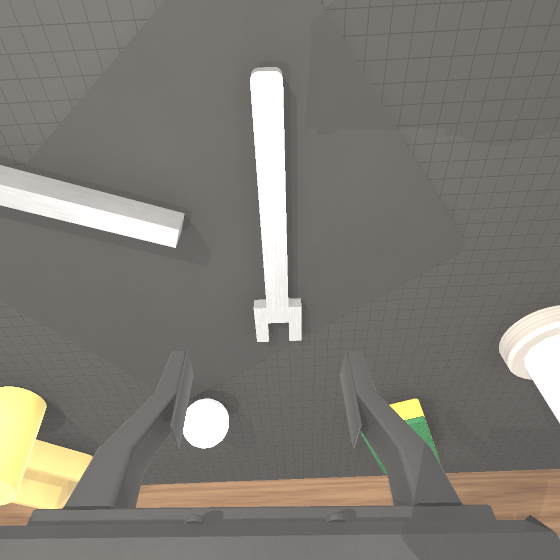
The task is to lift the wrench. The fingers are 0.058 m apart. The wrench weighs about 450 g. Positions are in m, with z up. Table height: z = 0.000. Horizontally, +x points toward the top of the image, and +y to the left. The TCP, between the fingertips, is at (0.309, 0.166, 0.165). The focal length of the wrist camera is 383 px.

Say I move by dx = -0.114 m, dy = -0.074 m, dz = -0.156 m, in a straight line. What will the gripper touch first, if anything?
Nothing
